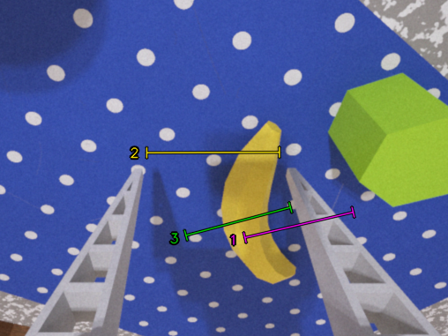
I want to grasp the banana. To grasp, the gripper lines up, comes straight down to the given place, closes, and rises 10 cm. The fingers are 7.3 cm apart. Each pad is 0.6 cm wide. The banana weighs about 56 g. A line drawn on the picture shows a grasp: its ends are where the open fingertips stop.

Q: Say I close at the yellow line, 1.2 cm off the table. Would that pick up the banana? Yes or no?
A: No
